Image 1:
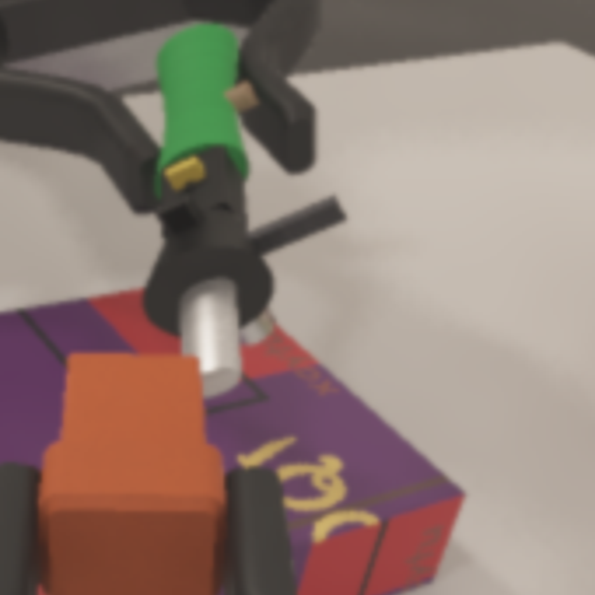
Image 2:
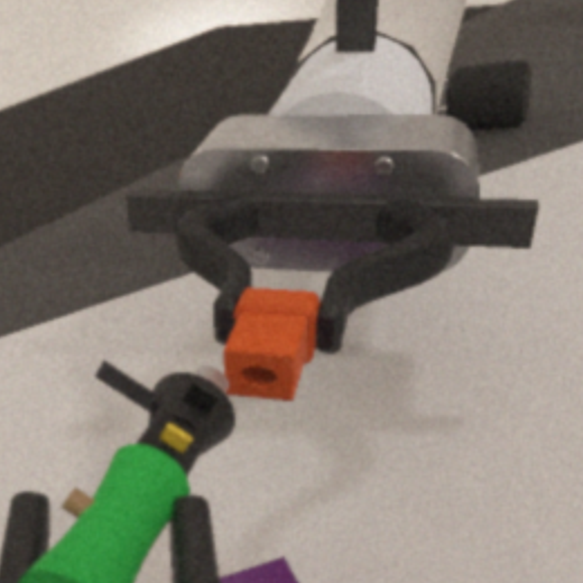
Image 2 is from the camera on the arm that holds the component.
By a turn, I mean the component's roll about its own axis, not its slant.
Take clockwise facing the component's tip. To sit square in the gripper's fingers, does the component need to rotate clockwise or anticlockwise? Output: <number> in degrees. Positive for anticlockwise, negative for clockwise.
-25

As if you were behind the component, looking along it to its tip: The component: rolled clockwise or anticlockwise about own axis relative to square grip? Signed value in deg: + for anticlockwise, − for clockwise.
-25

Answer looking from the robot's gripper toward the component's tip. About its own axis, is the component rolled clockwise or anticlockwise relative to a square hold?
Clockwise
